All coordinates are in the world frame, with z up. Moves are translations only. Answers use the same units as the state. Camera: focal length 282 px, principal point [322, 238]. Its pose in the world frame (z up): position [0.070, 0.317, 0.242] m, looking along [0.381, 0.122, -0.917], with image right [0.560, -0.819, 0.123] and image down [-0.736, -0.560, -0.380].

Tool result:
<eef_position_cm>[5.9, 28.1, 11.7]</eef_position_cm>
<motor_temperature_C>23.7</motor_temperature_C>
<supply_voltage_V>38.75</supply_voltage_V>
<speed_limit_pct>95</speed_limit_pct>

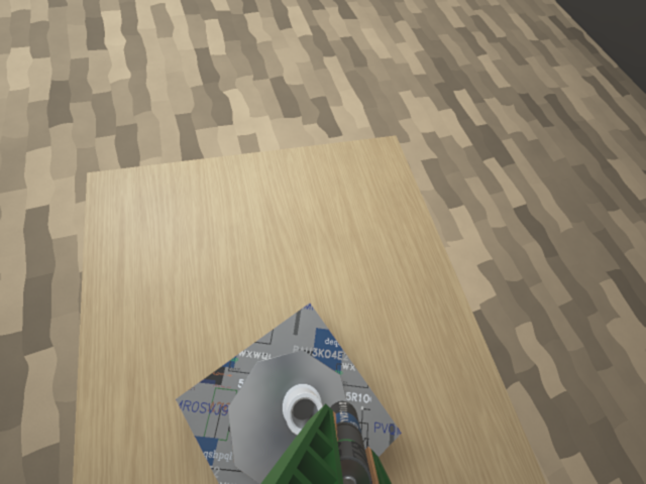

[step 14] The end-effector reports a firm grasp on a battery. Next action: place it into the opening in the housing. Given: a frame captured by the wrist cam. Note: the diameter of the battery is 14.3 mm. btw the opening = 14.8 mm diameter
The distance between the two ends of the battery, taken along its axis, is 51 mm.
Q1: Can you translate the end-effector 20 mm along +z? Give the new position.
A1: [5.9, 28.1, 13.7]
